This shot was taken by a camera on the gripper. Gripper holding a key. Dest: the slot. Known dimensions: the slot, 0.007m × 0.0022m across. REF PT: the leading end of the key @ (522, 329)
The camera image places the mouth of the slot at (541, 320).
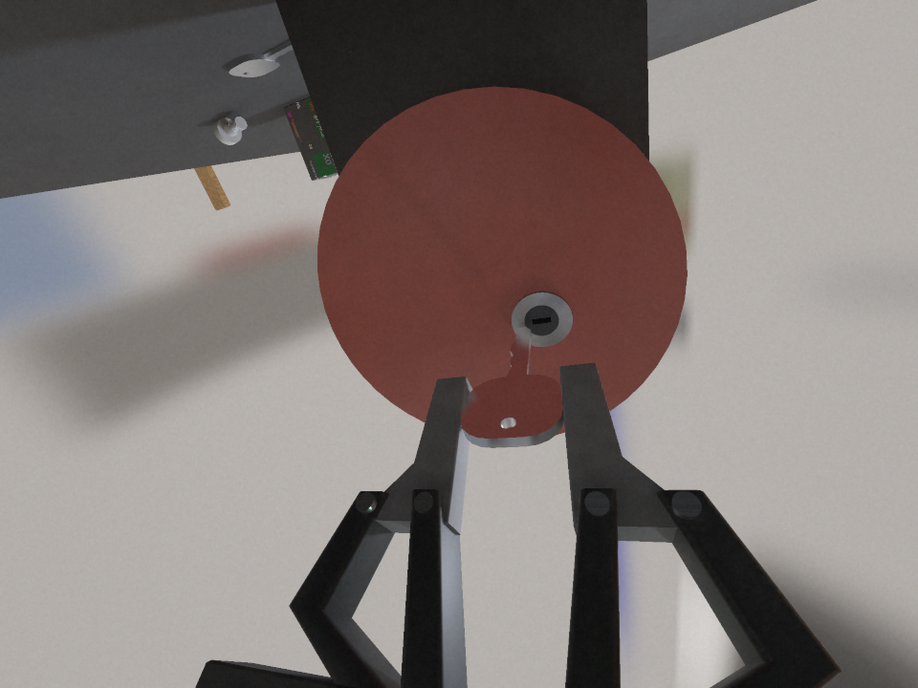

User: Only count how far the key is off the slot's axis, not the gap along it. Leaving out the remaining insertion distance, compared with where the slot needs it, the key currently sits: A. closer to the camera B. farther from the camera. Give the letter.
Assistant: B
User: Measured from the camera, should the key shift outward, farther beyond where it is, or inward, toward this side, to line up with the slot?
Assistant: Inward
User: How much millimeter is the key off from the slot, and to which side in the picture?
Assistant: 7 mm to the left
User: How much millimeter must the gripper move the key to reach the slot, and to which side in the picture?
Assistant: 7 mm to the right
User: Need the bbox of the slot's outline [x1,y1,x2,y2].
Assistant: [531, 316, 551, 324]
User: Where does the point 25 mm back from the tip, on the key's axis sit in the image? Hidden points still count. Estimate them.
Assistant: (517, 364)
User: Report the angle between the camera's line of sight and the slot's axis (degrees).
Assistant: 25
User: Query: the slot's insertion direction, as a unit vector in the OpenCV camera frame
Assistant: [0.21, -0.48, 0.85]
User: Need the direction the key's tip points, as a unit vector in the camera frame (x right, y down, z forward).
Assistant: [0.21, -0.48, 0.85]
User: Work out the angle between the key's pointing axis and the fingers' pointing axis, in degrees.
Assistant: 20
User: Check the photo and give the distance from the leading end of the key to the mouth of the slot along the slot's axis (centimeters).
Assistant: 0.3
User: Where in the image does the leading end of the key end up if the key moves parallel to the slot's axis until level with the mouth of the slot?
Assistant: (523, 326)
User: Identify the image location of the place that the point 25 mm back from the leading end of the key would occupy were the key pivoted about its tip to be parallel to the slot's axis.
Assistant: (517, 364)
